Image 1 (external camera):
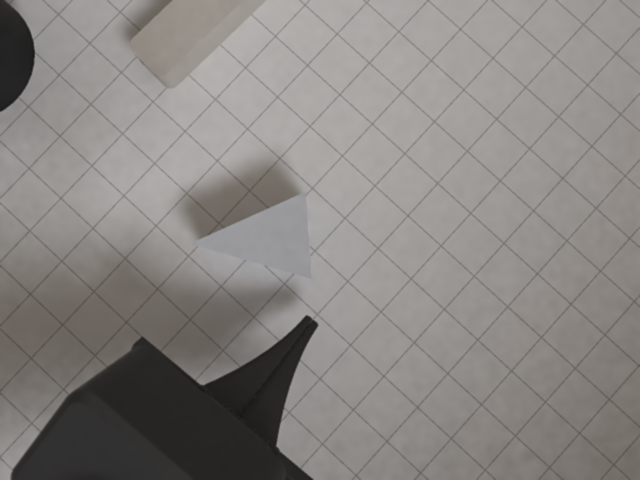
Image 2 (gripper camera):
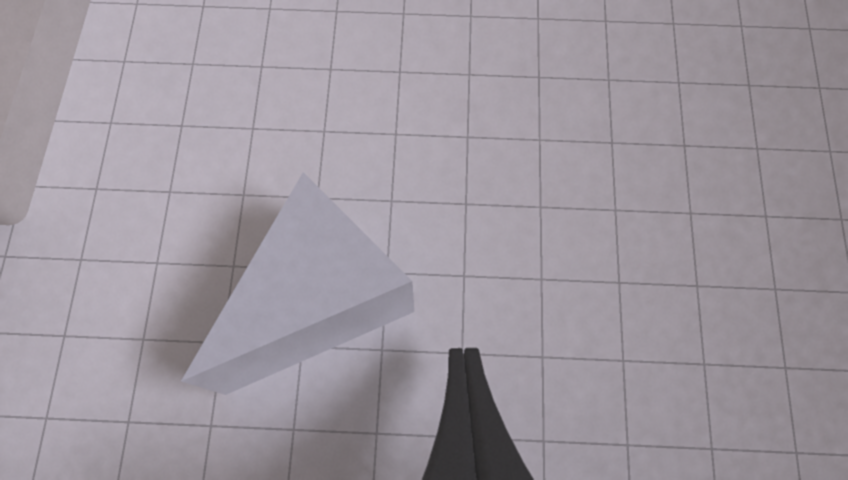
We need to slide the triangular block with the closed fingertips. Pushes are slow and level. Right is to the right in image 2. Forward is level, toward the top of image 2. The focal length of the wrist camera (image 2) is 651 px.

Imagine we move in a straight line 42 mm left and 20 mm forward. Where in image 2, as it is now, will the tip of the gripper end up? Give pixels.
(297, 278)

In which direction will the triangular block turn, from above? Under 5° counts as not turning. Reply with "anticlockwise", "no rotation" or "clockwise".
anticlockwise
